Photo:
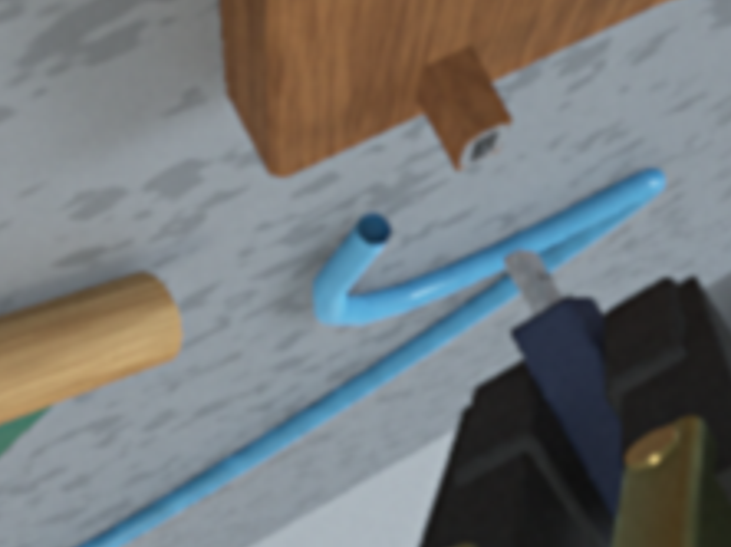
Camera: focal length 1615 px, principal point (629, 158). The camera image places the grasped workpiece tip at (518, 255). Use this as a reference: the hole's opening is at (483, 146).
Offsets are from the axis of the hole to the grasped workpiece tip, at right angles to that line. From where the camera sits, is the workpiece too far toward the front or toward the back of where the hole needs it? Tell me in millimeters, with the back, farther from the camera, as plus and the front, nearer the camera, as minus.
-5.9 mm
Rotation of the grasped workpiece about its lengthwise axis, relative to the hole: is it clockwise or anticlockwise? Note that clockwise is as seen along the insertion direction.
anticlockwise
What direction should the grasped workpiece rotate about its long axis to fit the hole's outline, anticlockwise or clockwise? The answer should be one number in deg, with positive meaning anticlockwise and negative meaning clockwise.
-26
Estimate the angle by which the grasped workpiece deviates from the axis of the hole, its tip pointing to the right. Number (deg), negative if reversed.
-1
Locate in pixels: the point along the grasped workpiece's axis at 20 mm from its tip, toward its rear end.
(614, 421)
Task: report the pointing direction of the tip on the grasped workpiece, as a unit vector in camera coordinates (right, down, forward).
[-0.50, -0.85, 0.17]
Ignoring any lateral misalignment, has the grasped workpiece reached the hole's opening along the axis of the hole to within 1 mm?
no
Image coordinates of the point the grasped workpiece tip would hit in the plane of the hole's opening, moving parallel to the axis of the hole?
(458, 146)
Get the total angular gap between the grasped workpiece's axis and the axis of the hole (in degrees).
1 degree
